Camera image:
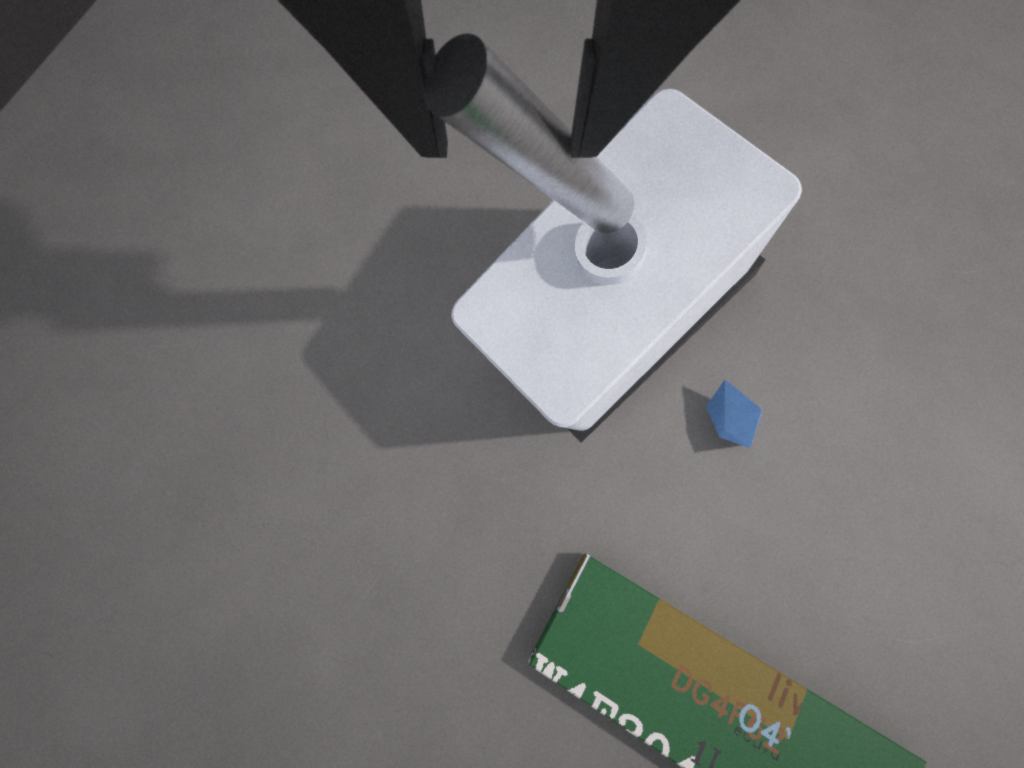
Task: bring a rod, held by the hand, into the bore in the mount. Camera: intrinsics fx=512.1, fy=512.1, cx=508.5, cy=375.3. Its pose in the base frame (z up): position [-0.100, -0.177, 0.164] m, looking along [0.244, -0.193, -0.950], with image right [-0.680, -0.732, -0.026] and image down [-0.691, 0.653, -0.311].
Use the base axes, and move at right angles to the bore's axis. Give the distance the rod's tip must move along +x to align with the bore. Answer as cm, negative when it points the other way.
-0.50

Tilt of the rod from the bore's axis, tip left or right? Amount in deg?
21° right

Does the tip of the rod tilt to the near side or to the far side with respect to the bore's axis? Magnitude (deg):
1° to the far side

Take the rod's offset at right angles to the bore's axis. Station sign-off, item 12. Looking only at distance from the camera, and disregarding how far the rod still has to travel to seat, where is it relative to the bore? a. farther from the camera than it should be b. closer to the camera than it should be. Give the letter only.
a

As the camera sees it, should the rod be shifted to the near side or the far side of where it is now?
the near side

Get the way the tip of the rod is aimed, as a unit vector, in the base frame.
[-0.22, -0.53, -0.82]

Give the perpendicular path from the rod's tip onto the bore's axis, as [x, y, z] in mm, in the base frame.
[-5.0, 5.3, -1.5]

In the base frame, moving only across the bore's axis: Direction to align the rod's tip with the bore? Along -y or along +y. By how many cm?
0.53 cm +y

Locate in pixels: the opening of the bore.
(610, 242)

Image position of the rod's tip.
(610, 208)

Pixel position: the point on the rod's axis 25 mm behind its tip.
(569, 173)

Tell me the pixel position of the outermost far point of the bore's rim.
(608, 217)

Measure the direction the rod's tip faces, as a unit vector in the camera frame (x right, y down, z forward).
[0.56, 0.06, 0.83]

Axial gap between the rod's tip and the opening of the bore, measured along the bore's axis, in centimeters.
0.66 cm

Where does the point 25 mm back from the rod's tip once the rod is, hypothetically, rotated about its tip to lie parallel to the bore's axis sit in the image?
(606, 161)

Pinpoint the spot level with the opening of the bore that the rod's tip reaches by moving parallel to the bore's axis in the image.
(611, 218)
